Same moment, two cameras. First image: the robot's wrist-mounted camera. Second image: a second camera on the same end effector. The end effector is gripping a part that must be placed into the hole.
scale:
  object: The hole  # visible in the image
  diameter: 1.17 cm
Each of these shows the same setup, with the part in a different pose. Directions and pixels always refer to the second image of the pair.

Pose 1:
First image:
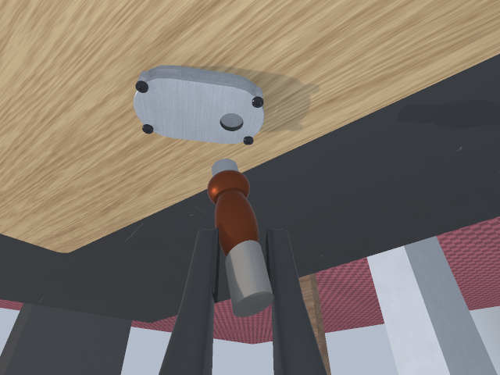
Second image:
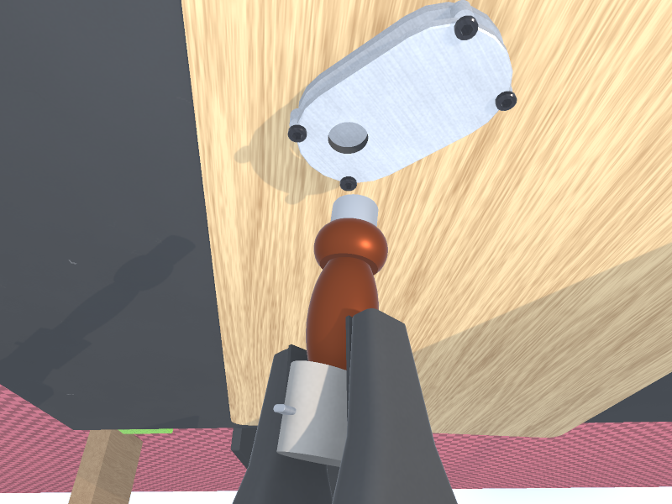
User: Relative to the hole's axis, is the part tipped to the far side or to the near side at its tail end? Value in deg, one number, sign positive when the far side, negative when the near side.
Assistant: 8.7
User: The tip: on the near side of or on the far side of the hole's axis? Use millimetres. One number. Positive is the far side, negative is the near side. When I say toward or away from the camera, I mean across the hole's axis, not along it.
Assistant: -2
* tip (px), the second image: (355, 206)
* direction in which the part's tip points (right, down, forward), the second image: [0.12, -0.88, 0.46]
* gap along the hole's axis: 29 mm

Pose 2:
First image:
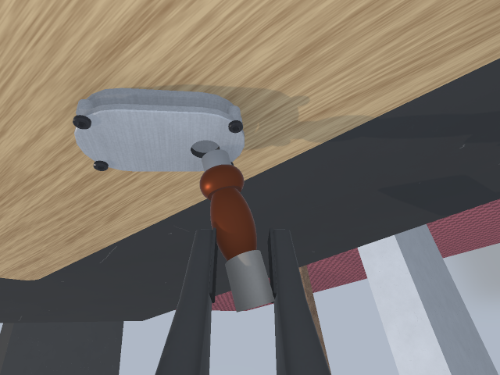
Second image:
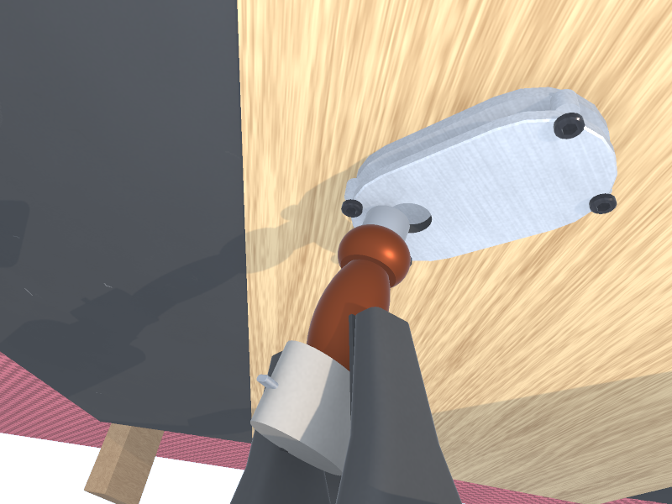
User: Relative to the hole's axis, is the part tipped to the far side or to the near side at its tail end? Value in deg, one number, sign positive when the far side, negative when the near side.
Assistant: 0.7
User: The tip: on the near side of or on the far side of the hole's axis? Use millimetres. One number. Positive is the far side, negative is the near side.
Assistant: 0
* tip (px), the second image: (388, 220)
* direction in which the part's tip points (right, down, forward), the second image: [0.35, -0.77, 0.54]
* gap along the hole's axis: 1 mm

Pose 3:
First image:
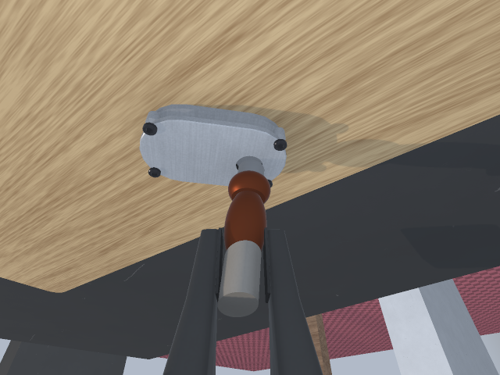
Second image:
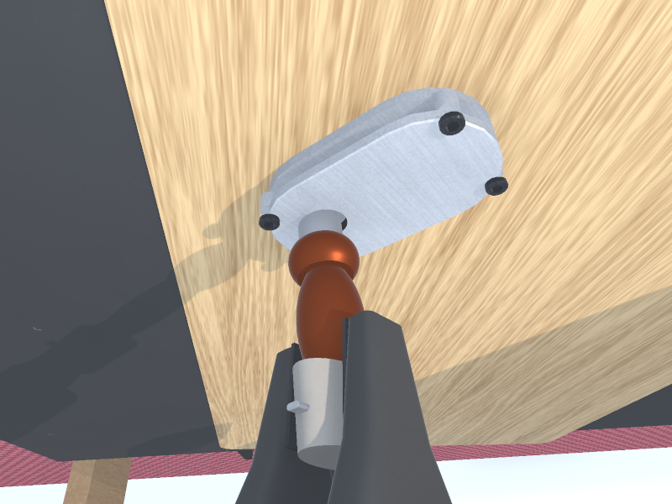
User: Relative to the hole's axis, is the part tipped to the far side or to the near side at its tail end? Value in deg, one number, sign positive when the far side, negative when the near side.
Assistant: -3.9
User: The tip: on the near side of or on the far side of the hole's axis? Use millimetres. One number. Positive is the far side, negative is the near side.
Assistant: 0
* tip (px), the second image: (319, 225)
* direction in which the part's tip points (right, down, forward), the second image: [-0.11, -0.78, 0.61]
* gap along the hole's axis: 1 mm
